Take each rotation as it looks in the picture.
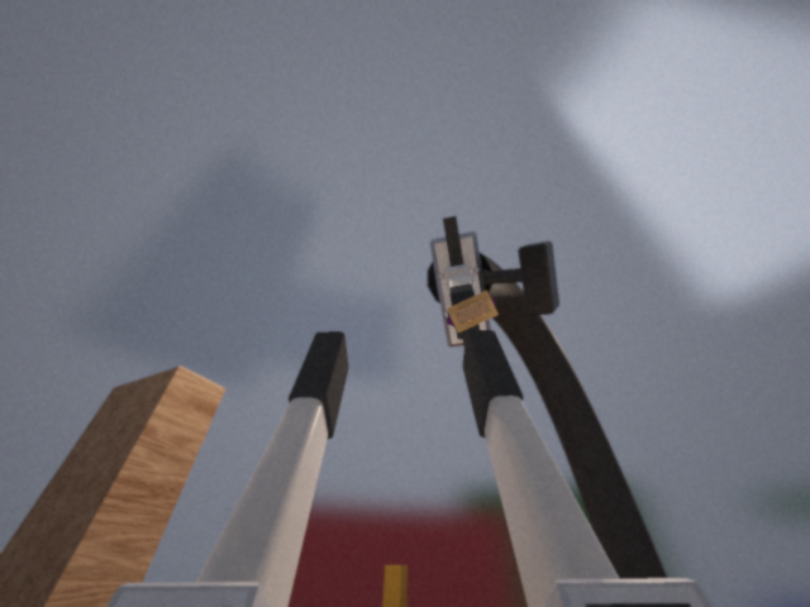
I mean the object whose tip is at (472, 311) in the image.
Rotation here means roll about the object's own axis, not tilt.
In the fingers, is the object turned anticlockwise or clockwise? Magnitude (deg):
16.3 degrees anticlockwise
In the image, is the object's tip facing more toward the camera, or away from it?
Toward
